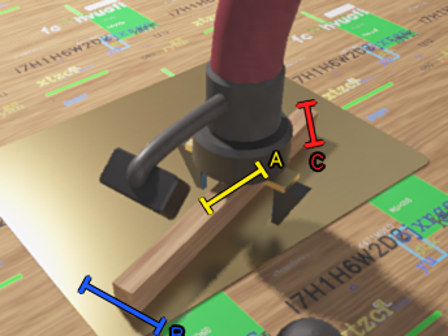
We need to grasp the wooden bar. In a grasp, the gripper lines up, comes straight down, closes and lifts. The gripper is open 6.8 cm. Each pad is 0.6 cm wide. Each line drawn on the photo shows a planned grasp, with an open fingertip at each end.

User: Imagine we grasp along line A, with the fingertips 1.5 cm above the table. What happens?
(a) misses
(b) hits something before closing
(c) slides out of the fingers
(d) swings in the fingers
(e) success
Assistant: b
